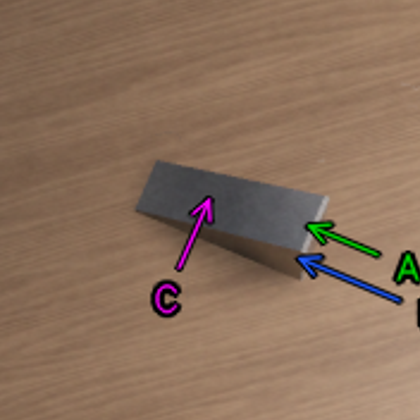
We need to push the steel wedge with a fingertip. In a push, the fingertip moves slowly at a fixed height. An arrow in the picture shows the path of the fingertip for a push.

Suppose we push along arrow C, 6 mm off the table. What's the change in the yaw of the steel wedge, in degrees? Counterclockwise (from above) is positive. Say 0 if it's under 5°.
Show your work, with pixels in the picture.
The push goes from [178, 268] to [208, 200].
In the picture, it goes mostly up.
The center of mass is at [252, 220]. Projected to the push's height, it's at [252, 227].
The push's line passes left of the center of mass.
Pushing up, left of the center of mass, turns it clockwise.
Answer: -30
